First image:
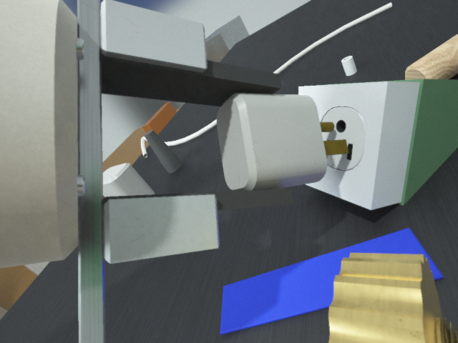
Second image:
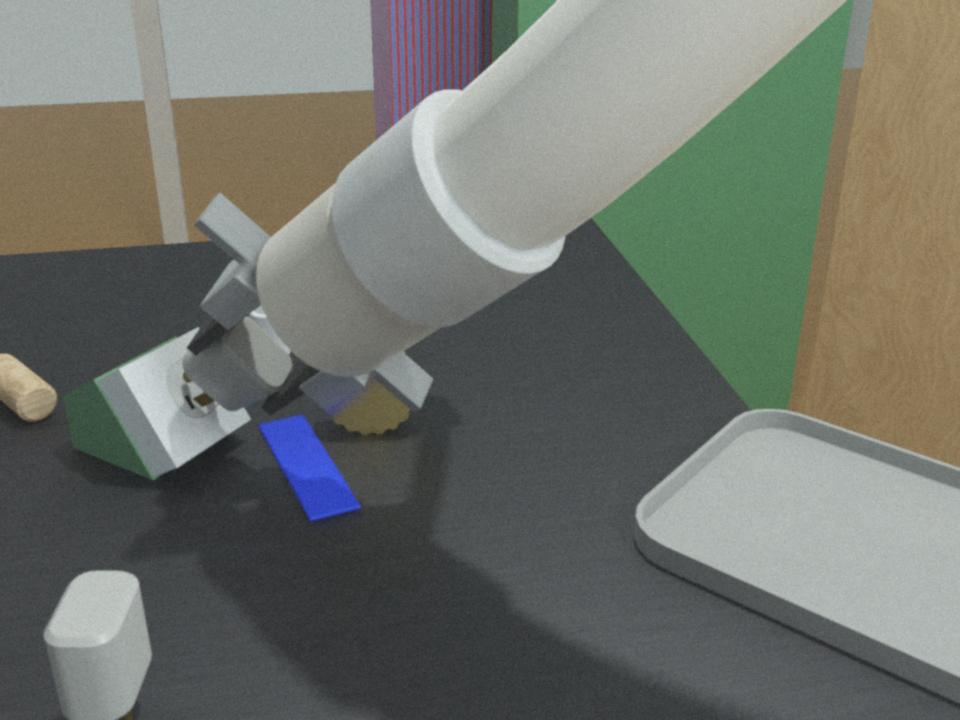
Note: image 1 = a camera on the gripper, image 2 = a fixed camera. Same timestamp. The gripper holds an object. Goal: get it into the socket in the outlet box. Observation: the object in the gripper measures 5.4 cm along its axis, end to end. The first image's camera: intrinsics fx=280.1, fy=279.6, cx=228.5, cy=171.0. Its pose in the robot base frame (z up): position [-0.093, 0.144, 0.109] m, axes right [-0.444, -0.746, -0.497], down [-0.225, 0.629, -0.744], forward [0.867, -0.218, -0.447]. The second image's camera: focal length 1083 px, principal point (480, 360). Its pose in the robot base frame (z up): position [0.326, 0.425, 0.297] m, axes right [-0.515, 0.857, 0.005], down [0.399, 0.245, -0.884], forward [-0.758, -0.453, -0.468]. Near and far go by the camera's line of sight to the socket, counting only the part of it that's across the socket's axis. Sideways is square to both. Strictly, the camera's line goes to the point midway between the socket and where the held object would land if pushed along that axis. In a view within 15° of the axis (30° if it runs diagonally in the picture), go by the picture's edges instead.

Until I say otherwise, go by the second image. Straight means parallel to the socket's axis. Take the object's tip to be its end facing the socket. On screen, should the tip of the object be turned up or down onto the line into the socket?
up

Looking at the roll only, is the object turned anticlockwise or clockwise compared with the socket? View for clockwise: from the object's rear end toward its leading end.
Anticlockwise

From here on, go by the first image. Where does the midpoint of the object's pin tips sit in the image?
(333, 138)

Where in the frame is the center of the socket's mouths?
(339, 138)

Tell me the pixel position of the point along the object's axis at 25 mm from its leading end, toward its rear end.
(291, 141)

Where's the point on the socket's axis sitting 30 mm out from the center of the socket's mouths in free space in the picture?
(288, 144)

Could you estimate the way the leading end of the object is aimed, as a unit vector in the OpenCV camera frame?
[0.89, -0.10, 0.44]

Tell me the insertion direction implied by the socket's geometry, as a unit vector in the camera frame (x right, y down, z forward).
[0.90, -0.12, 0.43]

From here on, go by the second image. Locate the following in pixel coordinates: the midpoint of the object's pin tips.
(195, 386)

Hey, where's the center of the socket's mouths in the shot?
(193, 387)

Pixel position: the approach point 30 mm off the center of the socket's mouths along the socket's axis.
(228, 371)

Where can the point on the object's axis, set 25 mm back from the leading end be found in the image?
(224, 371)

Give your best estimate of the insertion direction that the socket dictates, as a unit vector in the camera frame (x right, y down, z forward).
[-0.72, 0.28, 0.64]

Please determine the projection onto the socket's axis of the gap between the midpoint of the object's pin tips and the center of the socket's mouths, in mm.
3.0

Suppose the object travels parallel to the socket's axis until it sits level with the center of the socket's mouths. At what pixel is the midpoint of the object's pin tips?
(192, 388)

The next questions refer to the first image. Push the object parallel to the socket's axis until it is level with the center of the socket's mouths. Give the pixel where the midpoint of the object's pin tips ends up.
(338, 138)

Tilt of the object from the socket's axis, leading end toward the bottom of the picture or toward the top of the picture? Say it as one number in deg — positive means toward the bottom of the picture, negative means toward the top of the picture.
1
